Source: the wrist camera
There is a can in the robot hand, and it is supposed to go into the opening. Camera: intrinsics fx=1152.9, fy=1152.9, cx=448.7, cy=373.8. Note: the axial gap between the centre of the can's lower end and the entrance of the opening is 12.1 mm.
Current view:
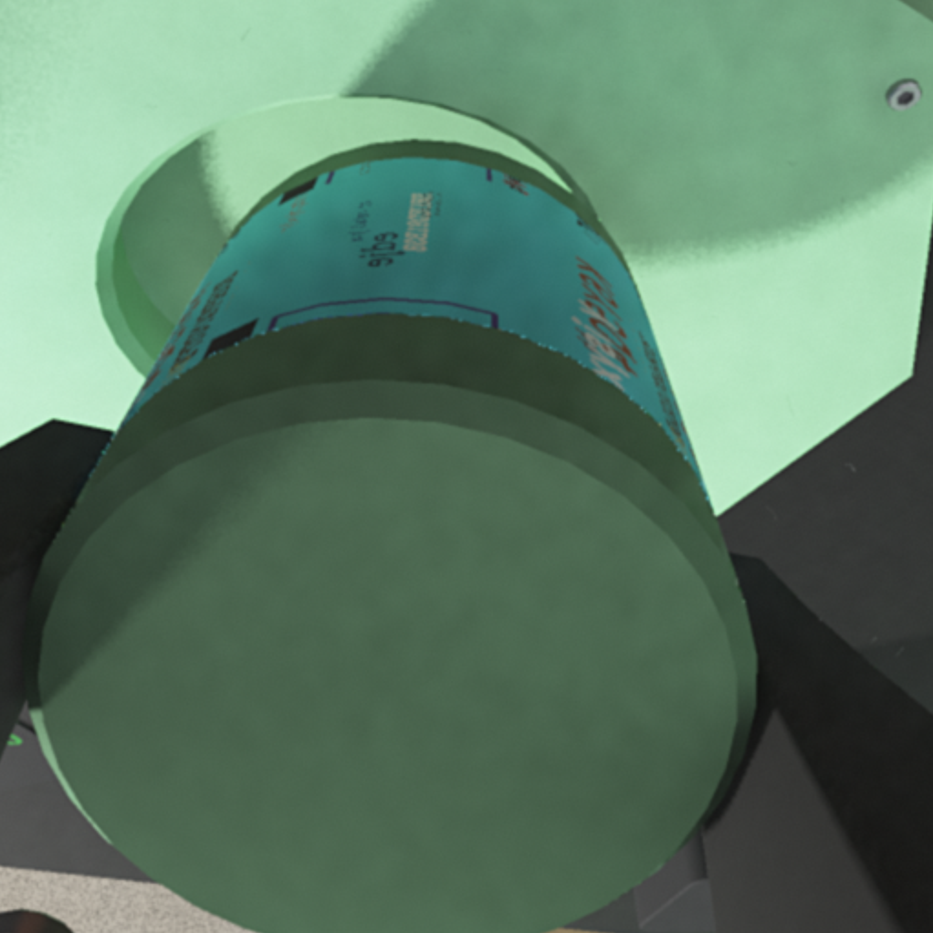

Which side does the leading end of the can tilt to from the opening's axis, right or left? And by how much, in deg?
4.9° right

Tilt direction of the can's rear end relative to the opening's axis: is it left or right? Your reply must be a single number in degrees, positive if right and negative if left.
-4.9

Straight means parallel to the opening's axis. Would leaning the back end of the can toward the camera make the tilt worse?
Yes

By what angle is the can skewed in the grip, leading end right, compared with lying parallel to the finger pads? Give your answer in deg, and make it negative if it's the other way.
0.0

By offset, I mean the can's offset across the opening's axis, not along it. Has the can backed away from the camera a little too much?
No

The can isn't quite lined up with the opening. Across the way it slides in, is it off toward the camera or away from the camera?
toward

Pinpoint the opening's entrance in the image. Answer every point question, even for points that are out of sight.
(358, 302)

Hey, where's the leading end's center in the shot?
(422, 354)

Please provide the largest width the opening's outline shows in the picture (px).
484

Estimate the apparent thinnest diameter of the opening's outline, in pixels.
334

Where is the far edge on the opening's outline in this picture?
(368, 442)

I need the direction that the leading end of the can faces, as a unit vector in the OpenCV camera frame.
[0.02, -0.44, 0.90]

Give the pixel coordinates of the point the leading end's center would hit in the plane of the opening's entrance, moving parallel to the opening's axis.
(417, 289)
